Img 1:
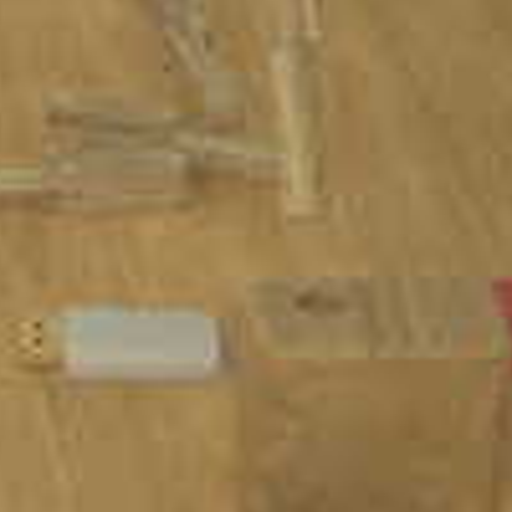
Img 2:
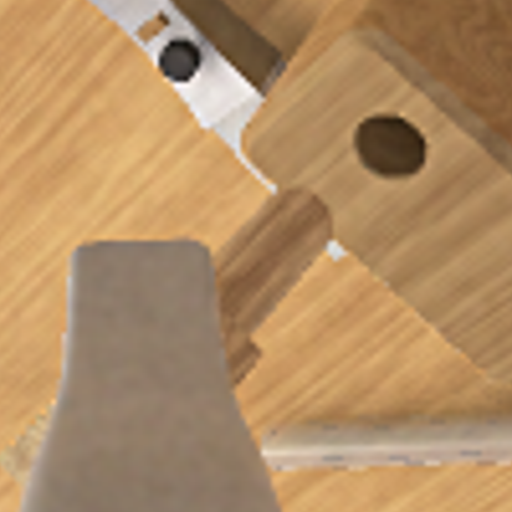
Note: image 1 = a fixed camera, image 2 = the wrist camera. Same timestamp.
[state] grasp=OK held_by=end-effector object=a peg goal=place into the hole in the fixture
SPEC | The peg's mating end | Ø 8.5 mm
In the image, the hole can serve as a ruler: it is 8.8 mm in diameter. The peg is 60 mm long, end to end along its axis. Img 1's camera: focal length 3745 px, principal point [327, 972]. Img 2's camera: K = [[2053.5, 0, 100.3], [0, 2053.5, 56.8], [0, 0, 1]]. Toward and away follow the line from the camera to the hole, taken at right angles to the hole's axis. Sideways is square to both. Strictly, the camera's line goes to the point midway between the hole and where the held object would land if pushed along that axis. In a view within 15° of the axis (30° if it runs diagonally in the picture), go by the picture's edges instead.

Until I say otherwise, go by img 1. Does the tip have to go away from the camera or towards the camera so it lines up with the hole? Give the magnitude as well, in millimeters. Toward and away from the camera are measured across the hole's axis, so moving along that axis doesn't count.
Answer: away, 2.8 mm

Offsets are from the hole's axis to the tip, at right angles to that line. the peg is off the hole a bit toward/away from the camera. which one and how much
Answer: toward, 2.8 mm

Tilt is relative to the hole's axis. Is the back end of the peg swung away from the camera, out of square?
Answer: Yes
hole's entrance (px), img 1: [321, 302]
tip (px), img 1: [306, 215]
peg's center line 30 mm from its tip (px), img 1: [293, 51]
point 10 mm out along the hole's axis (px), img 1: [325, 253]
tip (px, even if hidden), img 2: [301, 217]
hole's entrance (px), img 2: [390, 147]
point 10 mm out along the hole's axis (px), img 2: [364, 192]
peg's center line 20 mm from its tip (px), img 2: [237, 289]
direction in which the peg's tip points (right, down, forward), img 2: [0.42, -0.31, 0.86]
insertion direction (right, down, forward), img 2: [0.41, -0.48, 0.77]
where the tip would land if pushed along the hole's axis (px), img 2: [353, 132]
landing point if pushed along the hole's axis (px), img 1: [299, 308]

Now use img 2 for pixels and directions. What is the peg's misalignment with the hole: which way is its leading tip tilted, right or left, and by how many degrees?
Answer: Right, 5 degrees

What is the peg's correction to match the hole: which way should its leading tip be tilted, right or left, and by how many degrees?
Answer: Left, 5 degrees
